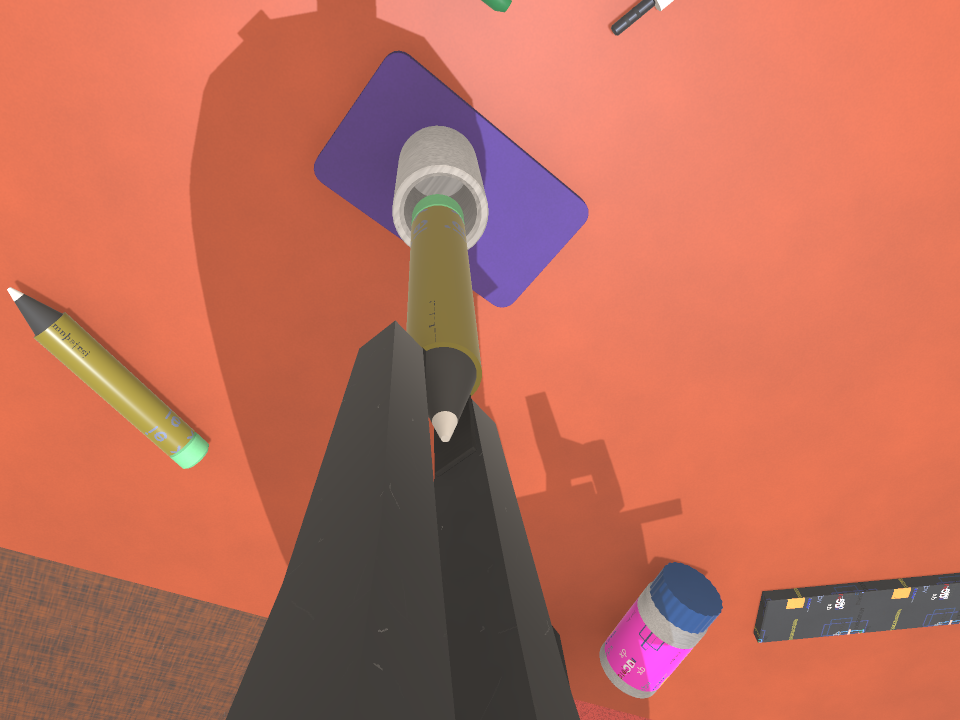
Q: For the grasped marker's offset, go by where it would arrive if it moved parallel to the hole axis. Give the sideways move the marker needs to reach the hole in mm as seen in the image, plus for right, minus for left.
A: +0.8 mm
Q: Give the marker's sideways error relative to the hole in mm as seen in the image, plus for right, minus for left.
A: -0.8 mm
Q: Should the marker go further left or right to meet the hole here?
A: right
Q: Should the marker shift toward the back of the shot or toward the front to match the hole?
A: Toward the back
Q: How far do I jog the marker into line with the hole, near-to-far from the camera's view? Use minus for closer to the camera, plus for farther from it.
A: +1.1 mm
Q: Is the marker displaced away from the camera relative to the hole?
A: No
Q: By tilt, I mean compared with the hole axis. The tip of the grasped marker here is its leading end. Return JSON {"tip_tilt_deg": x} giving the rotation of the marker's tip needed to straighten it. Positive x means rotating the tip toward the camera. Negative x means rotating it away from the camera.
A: {"tip_tilt_deg": -2.7}
